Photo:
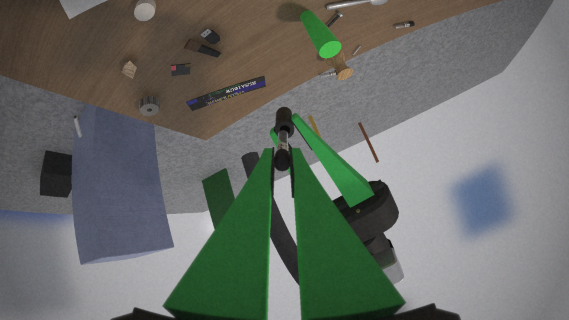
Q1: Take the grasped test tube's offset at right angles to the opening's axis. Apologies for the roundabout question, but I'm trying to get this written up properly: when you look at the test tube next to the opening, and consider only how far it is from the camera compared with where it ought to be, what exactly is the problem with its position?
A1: It's too far from the camera

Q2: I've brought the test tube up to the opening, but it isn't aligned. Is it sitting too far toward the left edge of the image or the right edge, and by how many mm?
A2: The left edge, 1.7 mm

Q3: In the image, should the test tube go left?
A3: No
